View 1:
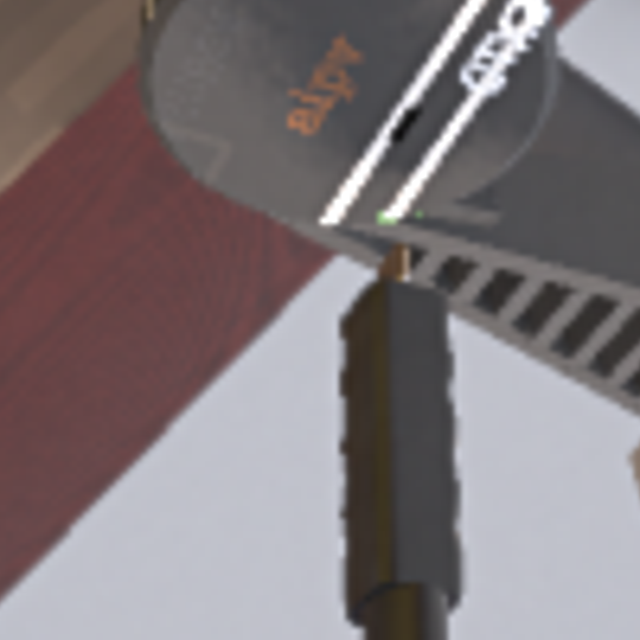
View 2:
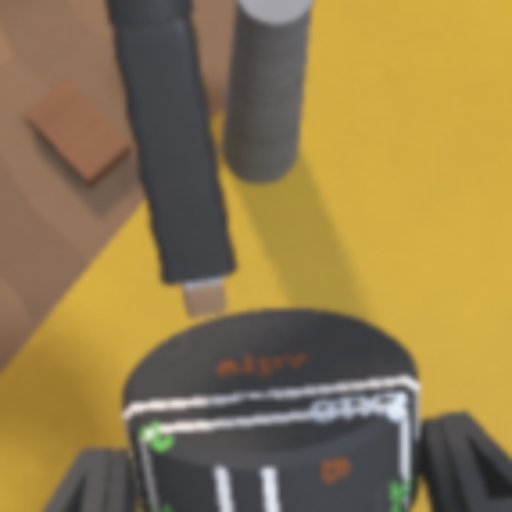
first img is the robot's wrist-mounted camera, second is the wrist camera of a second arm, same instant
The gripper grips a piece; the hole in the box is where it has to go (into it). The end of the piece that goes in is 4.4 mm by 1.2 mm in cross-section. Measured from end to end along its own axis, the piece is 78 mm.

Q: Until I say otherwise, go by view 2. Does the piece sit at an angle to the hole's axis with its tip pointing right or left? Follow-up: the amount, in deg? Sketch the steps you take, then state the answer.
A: Tip at [207, 313]
30 mm back along its center line: [155, 34]
If it were straight, that would be at [173, 31]
The difference has a component of 18.9 px left
At about 10.58 px/mm, that's 18.9 / 10.58 = 1.8 mm
Its tail end leans asin(1.8 / 30) = 3° that way, so its tip points right
Answer: 3 deg right
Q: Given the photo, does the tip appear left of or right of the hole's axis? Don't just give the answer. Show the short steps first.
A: Tip at [207, 313], hole at [255, 400]
Gap along the axis ≈ 11.5 mm
Pushed straight in, it lands at [219, 405]
Its miss has a component of 36.1 px left
Scale that way ≈ 9.12 px/mm
Offset = 36.1 / 9.12 = 4.0 mm
Answer: Left
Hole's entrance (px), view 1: [403, 124]
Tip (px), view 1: [392, 257]
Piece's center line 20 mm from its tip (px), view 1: [399, 469]
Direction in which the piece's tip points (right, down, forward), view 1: [0.00, -0.82, 0.57]
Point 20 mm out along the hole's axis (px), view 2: [237, 234]
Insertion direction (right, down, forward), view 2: [0.10, 0.94, 0.33]
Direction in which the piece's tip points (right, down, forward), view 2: [0.16, 0.93, 0.34]
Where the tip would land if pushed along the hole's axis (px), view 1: [387, 156]
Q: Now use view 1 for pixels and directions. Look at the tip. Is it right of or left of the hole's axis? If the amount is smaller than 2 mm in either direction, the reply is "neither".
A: neither
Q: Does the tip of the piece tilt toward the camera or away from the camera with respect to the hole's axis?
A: Toward
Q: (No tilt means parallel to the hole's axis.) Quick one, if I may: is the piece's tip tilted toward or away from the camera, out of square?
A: Toward
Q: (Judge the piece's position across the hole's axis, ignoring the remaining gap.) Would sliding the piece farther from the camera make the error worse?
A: Yes
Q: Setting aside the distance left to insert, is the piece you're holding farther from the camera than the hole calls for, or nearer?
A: Farther
